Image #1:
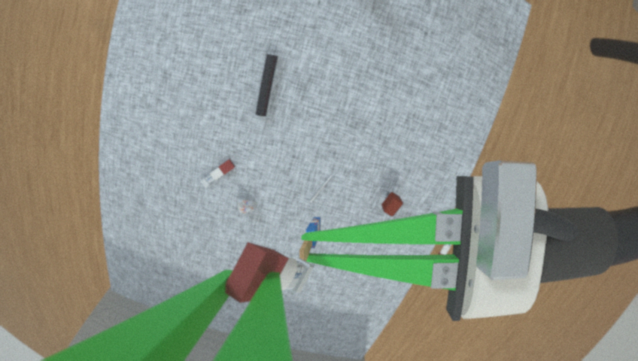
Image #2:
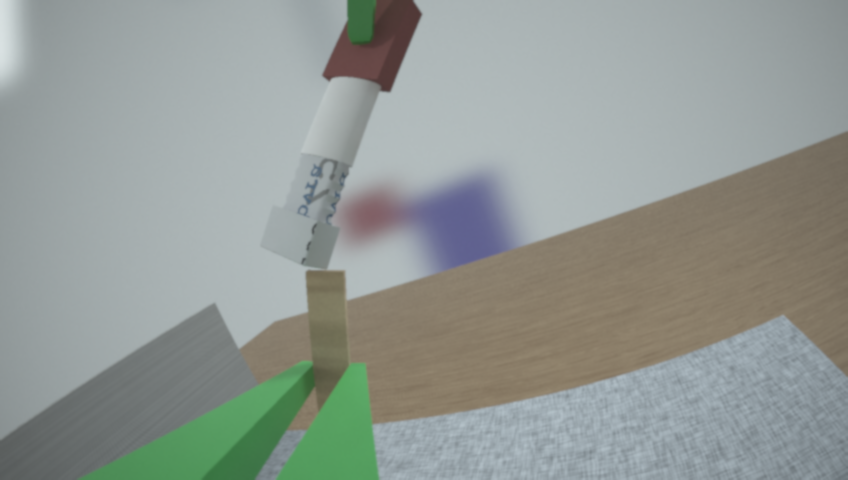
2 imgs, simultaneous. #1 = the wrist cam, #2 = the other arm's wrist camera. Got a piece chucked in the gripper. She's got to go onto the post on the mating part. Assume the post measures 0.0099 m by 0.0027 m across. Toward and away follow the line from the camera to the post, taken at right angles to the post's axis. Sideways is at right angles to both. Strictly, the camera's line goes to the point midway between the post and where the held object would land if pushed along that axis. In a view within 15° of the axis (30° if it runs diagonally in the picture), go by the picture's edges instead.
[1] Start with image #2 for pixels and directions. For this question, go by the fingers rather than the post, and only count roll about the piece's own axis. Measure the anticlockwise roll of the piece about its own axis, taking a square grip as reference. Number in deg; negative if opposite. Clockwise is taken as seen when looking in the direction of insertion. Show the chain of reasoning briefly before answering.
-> Across its leading end, its midline runs from [271, 248] to [316, 268]
Square in the fingers, that would run from [263, 247] to [323, 268]
So it's rolled about 27° clockwise
Answer: -27

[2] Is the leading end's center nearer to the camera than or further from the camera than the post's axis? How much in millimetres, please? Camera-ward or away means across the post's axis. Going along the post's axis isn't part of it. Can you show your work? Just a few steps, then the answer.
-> Image #2: leading end at [292, 257], post at [325, 270]
Image #1: leading end at [299, 275], post at [301, 258]
Let g be the gap along the axis, d the offset away from image #2's camera, and s the offset to the right in image #2
s ≈ -8.3 mm
In image #2 it looks 3.7 mm out along the axis: 0.98 g + 0.18 d + 0.01 s = 3.7
In image #1 it looks 2.8 mm across the axis (right is positive): -0.77 d - 0.64 s = 2.8
Solving: g = 3.3 mm, d = 3.3 mm
Answer: further, 3.3 mm

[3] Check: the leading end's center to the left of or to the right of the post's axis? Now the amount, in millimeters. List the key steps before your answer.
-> Leading end at [292, 257], post at [325, 270]
Gap along the axis ≈ 3.2 mm
Pushed straight on, it lands at [293, 270]
Its miss has a component of 31.9 px to the left
Scale that way ≈ 3.86 px/mm
Offset = 31.9 / 3.86 = 8.3 mm
Answer: left, 8.3 mm

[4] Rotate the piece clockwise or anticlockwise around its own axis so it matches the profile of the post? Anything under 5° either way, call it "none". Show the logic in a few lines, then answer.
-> Across its leading end, its midline runs from [271, 248] to [316, 268]
Matched to the post, that would run from [263, 247] to [323, 268]
So it's rolled about 25° clockwise
Answer: anticlockwise

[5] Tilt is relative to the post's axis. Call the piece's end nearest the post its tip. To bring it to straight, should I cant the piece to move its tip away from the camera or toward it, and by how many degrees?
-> Tip away from the camera, 2°

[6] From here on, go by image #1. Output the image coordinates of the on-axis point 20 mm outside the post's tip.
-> [297, 269]

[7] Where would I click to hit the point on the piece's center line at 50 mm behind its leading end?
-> [269, 273]

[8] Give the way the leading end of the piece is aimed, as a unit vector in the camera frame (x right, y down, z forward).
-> [0.17, 0.31, 0.94]

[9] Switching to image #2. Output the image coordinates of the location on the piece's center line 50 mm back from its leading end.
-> [356, 79]

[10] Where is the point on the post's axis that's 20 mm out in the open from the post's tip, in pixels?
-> [322, 190]

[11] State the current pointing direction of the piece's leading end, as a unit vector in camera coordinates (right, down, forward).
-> [-0.31, 0.95, -0.03]

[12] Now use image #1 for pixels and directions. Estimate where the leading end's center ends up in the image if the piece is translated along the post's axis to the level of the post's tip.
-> [300, 273]
